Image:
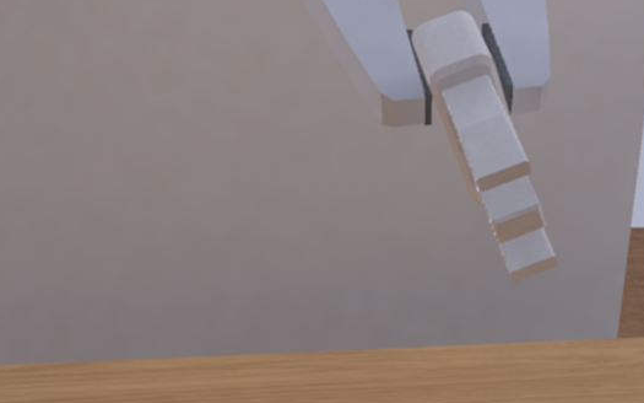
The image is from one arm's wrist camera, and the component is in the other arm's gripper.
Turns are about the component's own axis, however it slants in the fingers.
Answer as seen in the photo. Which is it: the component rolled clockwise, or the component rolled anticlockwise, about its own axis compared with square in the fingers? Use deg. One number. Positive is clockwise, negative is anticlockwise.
-17.0

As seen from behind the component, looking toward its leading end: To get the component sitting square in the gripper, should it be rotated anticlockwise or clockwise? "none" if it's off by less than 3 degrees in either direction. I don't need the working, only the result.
anticlockwise

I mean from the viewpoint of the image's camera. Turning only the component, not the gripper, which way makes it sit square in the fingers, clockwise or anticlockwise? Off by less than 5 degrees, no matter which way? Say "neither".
clockwise
